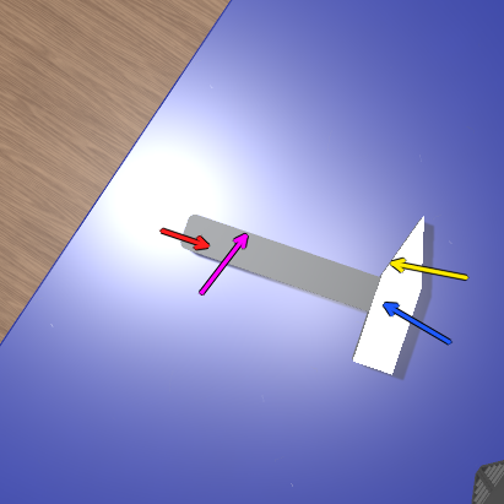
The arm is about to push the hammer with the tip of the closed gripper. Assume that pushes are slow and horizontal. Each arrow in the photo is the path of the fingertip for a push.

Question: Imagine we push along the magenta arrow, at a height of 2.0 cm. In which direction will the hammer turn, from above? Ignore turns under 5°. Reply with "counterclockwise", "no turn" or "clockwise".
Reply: clockwise
